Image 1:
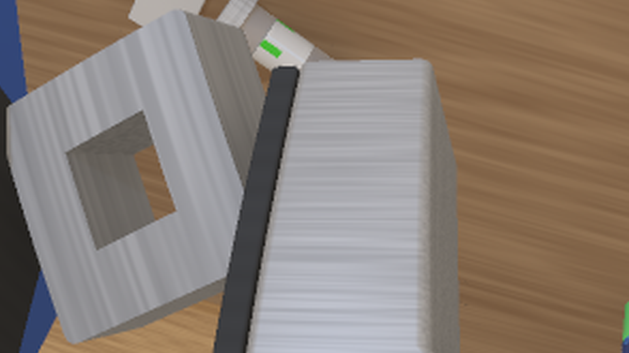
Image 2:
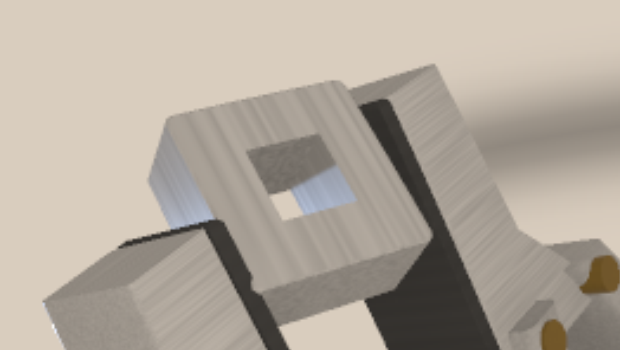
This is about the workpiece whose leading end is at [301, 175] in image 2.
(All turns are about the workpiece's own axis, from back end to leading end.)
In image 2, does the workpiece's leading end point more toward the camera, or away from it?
toward

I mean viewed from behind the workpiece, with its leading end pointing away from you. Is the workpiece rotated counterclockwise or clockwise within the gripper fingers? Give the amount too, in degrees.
22° counterclockwise
